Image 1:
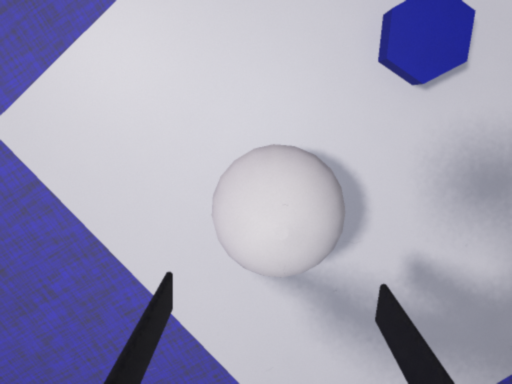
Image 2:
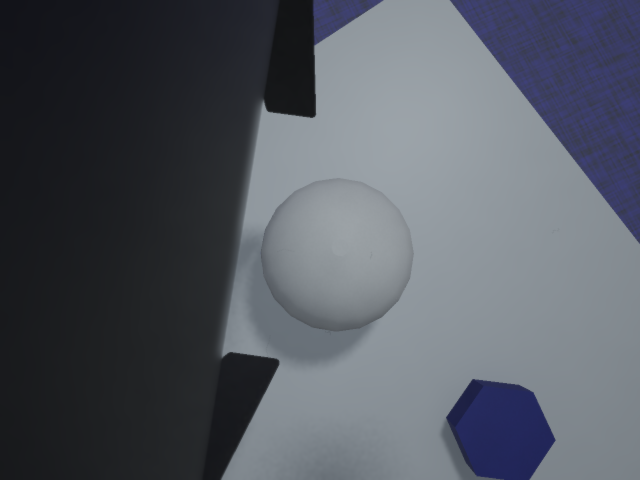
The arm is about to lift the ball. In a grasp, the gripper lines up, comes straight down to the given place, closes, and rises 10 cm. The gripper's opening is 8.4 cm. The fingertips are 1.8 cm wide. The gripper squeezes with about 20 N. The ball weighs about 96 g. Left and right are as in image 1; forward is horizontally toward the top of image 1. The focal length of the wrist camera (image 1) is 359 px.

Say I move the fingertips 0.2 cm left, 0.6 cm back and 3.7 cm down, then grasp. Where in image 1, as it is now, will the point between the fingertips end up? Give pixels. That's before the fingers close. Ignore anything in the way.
(269, 270)

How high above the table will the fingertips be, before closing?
4.1 cm

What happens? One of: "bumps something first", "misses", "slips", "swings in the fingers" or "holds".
slips

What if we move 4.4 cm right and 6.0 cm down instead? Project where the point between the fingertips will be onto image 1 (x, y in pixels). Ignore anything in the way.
(347, 243)

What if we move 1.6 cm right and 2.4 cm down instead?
(306, 271)
